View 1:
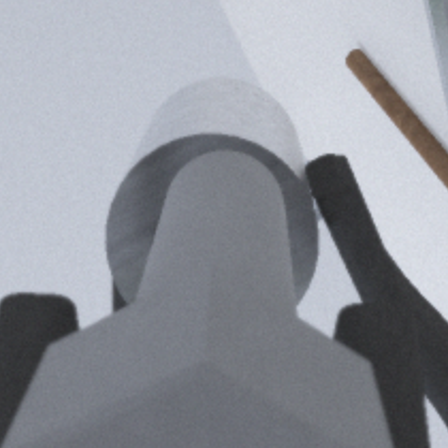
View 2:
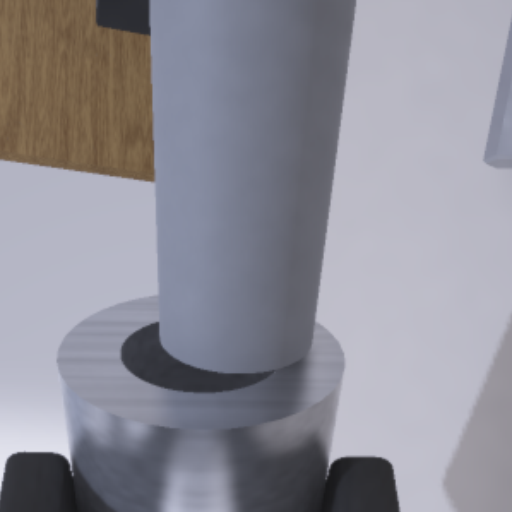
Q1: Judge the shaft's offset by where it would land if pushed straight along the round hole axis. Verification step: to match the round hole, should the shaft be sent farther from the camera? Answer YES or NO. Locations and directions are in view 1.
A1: YES
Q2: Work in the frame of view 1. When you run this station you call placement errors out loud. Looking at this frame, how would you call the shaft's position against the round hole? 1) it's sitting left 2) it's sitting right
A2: 2
